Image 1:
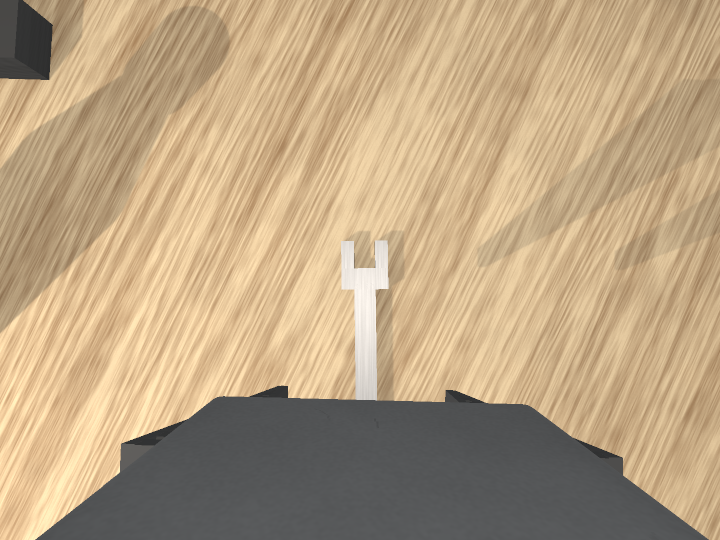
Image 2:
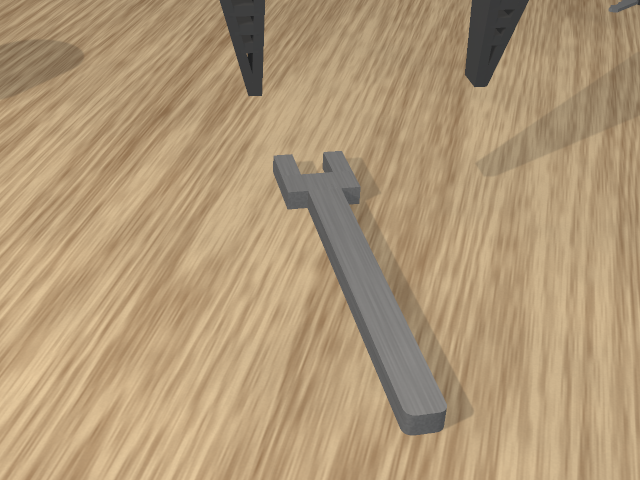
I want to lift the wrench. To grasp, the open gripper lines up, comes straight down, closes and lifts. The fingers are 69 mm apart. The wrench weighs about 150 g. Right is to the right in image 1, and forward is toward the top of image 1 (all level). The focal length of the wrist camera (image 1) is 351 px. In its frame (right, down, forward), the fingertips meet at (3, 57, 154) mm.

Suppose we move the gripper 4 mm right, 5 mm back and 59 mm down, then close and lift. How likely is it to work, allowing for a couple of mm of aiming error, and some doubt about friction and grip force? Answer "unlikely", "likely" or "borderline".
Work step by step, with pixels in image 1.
Open fingertips: (314, 374) and (428, 377)
Their height above the table: 14 mm
Way in: clear.
Between the pads: nothing. They close 7 mm short of it.
Answer: unlikely

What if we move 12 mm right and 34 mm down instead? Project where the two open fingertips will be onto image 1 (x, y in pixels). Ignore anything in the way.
(323, 376) and (452, 379)

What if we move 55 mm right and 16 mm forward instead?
(412, 359) and (570, 363)

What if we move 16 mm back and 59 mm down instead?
(308, 392) and (422, 395)

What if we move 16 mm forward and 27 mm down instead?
(299, 348) and (432, 351)

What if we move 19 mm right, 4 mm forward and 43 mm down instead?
(338, 364) and (461, 367)

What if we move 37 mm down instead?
(302, 374) and (429, 377)
